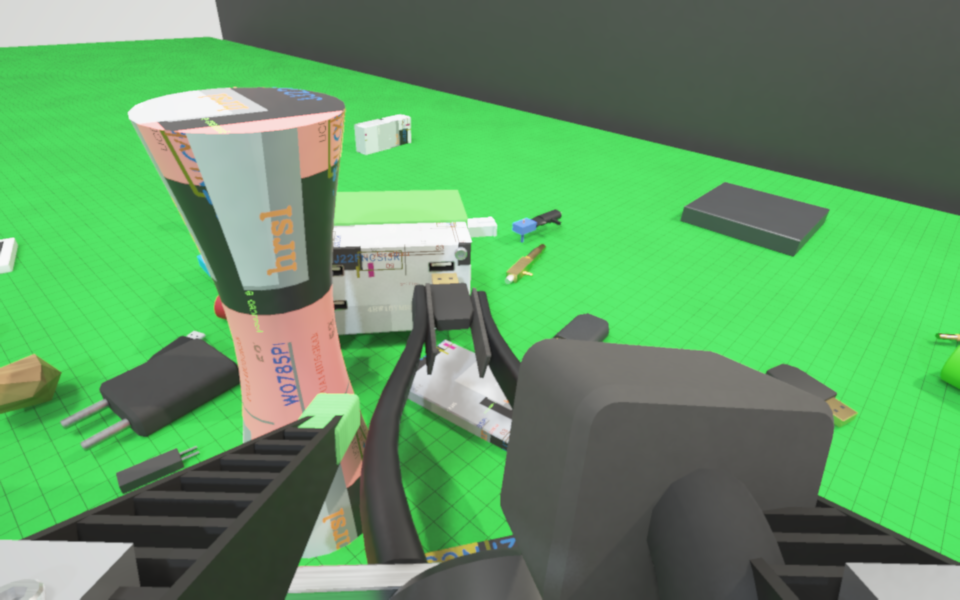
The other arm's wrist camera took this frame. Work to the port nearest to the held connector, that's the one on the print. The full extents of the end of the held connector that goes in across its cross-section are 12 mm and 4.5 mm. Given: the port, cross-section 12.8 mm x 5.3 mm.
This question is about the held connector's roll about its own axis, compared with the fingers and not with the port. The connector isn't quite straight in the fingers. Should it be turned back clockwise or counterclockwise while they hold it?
It should be turned back clockwise, 10 degrees.
